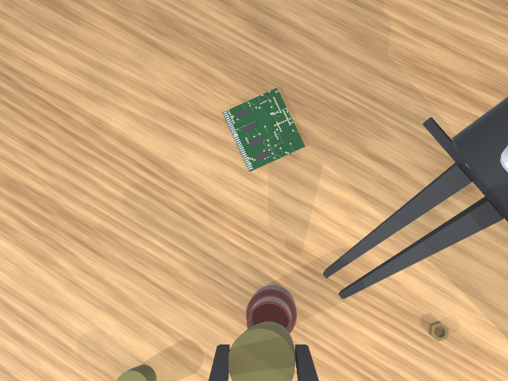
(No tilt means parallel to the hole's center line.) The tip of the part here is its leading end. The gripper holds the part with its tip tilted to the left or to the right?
The tip is tilted to the right.
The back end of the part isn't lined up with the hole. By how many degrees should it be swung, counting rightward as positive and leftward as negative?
+5.2°
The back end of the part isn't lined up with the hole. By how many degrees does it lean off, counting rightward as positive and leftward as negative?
-5.2°
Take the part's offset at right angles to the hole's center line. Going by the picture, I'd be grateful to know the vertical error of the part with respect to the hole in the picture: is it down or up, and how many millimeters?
Up, 4.0 mm
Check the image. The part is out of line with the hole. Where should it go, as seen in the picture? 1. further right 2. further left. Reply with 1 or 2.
2
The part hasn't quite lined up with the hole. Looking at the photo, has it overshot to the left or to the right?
It has overshot to the right.
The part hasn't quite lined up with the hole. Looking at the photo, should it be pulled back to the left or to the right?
It should be pulled back to the left.
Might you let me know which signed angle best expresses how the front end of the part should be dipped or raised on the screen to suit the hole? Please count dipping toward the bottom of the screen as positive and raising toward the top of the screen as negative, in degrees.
+2.2°
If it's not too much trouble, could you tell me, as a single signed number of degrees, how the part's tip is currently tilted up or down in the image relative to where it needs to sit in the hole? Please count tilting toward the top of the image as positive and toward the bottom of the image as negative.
+2.2°
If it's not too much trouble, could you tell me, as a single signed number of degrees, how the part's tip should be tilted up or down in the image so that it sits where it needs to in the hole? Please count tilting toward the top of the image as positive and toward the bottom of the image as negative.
-2.2°
